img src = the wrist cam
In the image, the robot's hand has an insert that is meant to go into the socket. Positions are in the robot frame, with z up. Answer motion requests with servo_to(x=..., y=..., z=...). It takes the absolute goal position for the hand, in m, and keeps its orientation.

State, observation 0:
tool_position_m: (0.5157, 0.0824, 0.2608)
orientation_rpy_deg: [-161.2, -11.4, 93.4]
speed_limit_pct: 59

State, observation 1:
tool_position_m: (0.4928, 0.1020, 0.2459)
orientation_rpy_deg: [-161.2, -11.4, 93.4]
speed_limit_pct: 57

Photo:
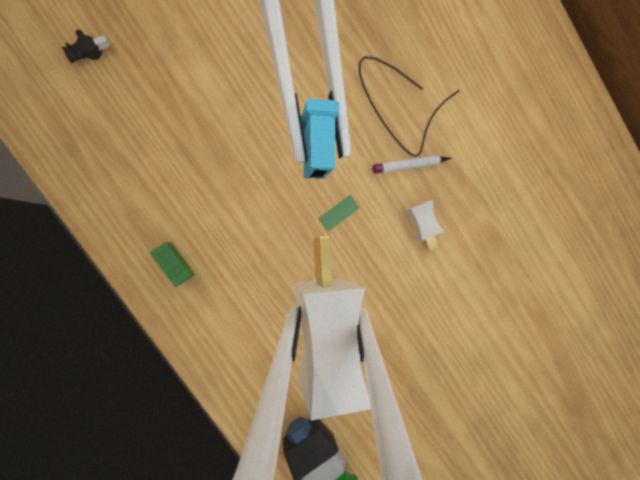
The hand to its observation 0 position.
servo_to(x=0.5157, y=0.0824, z=0.2608)
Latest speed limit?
57%
